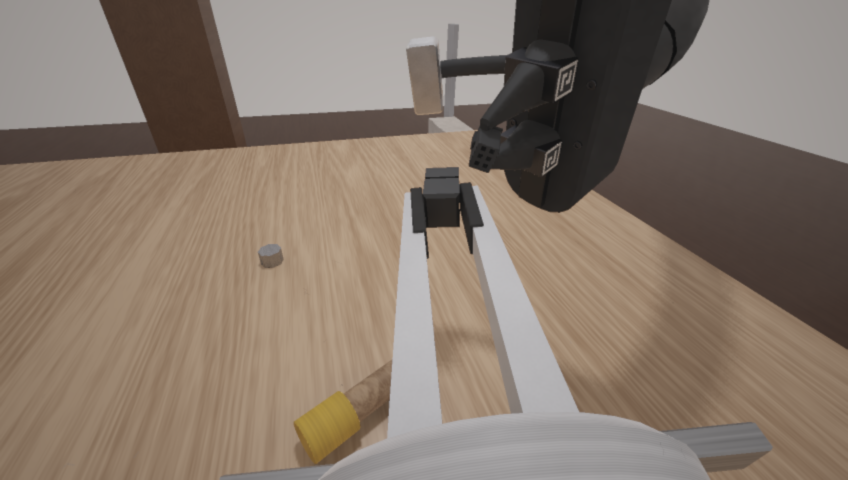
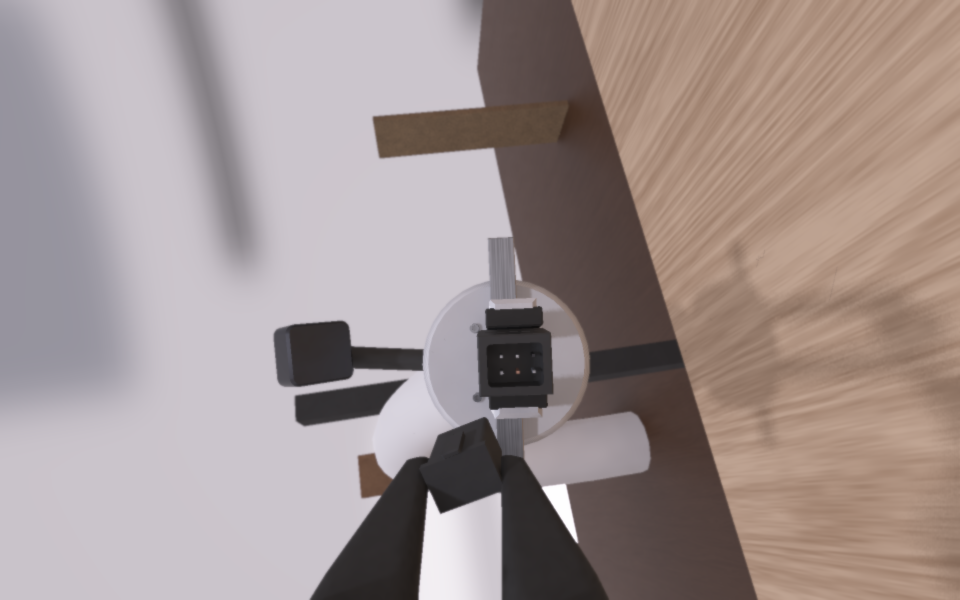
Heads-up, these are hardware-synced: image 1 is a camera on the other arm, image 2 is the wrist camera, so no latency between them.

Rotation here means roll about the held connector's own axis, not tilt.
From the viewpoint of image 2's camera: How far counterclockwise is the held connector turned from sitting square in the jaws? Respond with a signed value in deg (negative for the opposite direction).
20
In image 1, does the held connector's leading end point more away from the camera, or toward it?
Toward
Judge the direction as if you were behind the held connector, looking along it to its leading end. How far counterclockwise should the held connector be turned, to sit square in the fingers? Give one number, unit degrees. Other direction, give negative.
-20
